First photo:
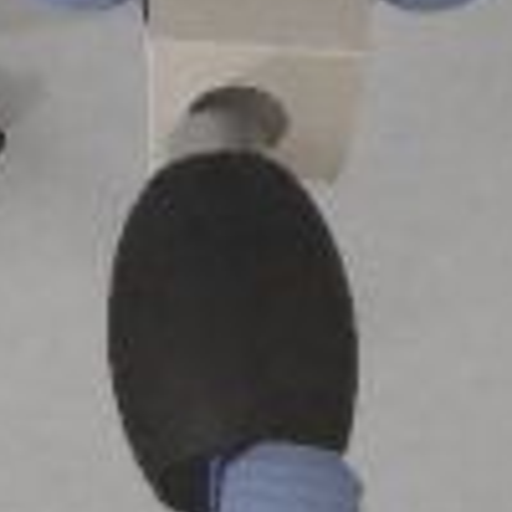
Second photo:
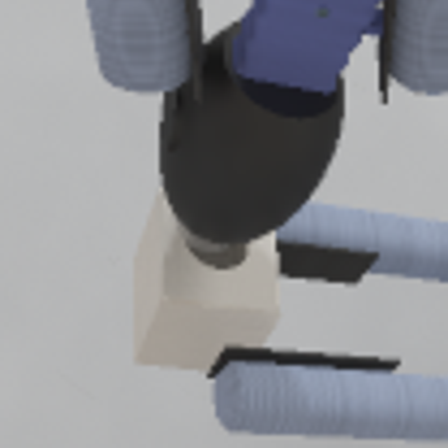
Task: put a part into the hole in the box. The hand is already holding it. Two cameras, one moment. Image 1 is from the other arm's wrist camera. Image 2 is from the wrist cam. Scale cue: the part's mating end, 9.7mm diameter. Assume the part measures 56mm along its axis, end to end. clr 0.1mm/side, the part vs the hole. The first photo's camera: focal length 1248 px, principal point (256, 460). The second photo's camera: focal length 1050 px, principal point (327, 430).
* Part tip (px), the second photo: (206, 224)
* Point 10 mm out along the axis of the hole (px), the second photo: (236, 201)
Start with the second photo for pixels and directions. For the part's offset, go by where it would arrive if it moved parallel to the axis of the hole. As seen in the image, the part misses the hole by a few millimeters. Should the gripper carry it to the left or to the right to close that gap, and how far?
To the right, 2.5 mm
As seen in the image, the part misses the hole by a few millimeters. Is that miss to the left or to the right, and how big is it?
To the left, 2.5 mm
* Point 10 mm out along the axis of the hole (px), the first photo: (236, 205)
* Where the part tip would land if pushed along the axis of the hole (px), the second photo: (204, 228)
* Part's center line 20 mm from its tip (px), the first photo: (230, 316)
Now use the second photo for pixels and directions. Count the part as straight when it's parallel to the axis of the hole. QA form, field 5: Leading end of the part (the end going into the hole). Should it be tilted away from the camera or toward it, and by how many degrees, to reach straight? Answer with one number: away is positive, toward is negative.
-5°
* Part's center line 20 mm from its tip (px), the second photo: (244, 147)
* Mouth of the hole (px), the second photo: (217, 241)
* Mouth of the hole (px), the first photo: (237, 122)
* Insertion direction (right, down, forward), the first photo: [0.00, -0.89, 0.45]
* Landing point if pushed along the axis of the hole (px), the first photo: (215, 134)
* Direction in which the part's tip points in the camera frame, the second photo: [-0.36, 0.35, 0.87]
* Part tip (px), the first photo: (214, 142)
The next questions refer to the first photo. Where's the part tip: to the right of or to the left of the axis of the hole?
Left
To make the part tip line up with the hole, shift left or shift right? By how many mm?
2.1 mm right
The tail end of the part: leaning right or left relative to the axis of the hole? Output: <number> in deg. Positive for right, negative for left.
5
